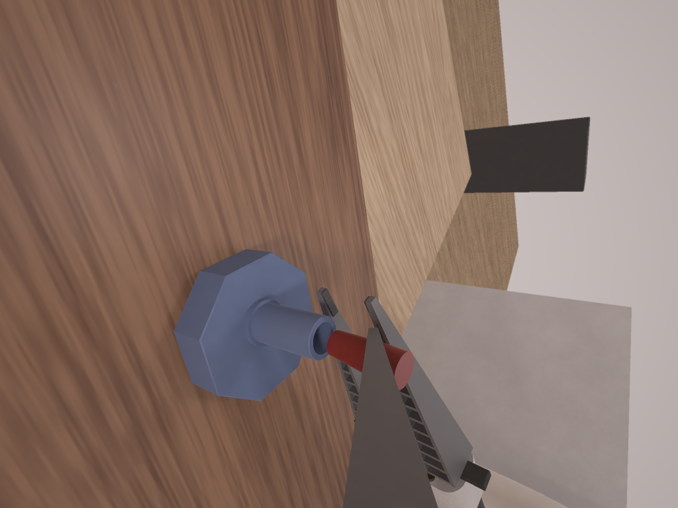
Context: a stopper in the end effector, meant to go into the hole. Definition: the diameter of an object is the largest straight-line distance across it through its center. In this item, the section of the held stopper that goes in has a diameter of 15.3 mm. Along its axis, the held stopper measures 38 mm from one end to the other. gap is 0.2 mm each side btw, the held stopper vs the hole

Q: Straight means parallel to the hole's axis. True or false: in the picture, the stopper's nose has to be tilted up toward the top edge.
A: False
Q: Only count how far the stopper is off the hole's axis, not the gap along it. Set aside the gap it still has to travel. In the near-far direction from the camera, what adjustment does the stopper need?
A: Move it nearer the camera.
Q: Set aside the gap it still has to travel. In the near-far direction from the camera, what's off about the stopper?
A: It's too far from the camera.
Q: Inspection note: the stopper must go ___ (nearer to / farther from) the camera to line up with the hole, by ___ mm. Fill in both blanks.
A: Nearer to, 4.1 mm
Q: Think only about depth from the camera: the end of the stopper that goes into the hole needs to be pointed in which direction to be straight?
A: Toward the camera
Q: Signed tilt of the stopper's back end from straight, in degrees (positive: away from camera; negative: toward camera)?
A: -2.2°
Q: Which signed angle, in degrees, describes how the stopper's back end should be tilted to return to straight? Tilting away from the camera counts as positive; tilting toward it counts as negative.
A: +2.2°
